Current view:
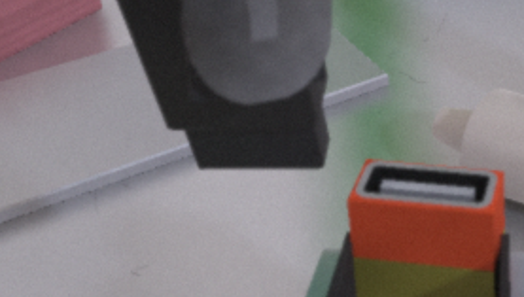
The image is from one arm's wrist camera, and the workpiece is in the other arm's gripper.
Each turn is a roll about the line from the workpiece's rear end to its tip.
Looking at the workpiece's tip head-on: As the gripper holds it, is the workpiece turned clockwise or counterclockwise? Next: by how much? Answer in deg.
33° counterclockwise
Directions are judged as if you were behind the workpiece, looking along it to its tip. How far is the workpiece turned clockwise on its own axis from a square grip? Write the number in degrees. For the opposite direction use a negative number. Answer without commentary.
+33
